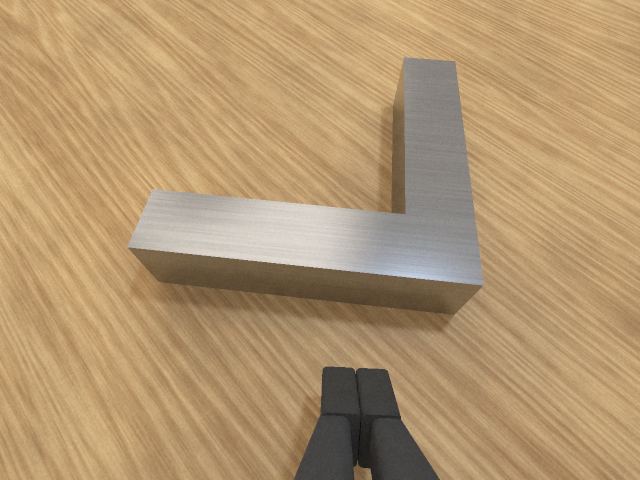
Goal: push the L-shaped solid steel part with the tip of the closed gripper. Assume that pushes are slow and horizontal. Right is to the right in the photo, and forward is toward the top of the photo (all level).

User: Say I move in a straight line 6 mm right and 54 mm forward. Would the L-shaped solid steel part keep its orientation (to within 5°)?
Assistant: Yes
